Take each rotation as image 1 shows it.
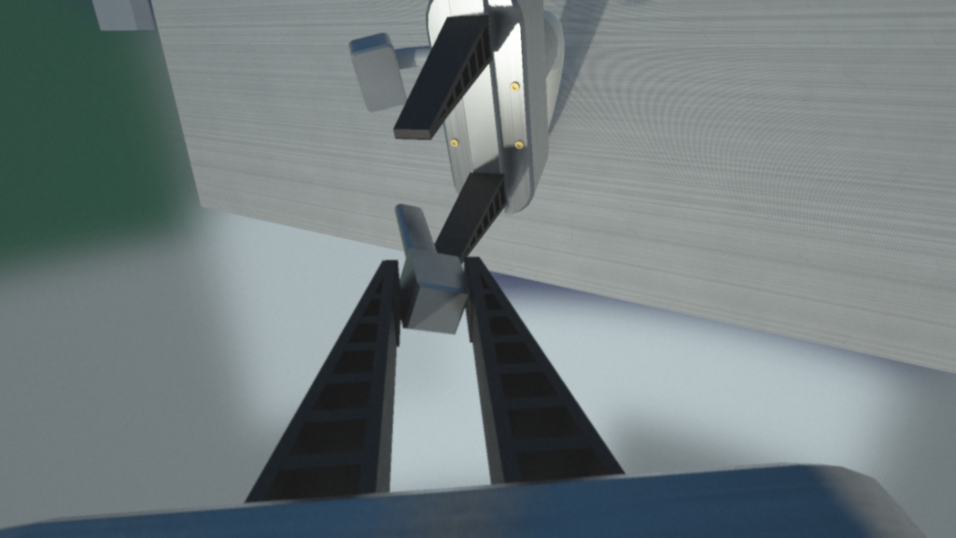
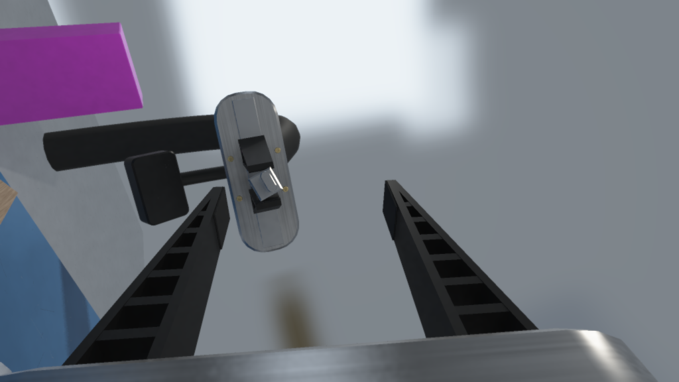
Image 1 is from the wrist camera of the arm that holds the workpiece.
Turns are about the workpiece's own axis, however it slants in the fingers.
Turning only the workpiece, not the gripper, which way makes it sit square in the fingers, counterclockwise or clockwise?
counterclockwise
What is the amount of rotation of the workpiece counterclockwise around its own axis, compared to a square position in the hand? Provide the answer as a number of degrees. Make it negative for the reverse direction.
-18
